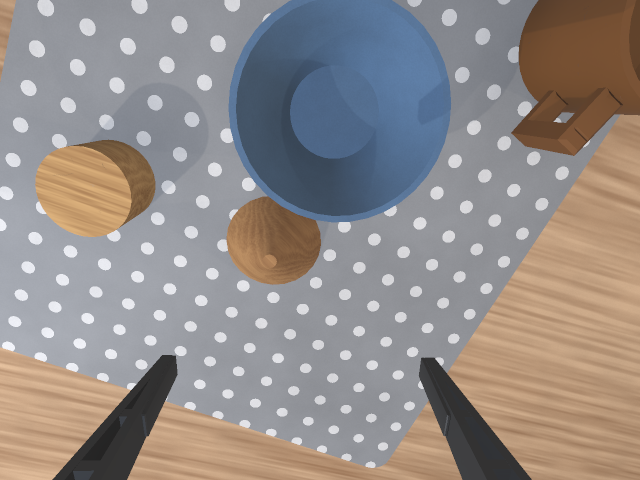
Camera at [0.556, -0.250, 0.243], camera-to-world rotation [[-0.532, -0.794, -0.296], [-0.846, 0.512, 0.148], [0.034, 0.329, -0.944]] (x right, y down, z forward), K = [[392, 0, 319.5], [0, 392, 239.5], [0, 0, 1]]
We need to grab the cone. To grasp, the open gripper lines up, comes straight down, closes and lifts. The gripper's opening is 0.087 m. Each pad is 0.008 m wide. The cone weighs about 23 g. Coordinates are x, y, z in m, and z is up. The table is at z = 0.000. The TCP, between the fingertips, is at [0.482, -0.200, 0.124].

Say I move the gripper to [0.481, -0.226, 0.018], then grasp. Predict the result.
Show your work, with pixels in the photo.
Open fingertips: [268, 235] and [411, 238]
Their height above the table: 0.018 m
Way in: a finger hits the cone at [266, 248].
Answer: A finger hits the cone on the way in.

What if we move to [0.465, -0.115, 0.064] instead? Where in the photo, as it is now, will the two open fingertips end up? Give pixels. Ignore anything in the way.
[107, 390] and [268, 391]

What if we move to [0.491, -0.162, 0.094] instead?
[116, 349] and [316, 351]

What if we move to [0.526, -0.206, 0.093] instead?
[142, 230] and [361, 235]

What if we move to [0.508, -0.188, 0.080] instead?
[148, 275] and [342, 278]

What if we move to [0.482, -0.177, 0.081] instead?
[165, 329] and [350, 331]

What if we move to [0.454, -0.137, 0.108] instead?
[116, 452] and [314, 452]

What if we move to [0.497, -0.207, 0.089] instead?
[193, 282] and [395, 285]
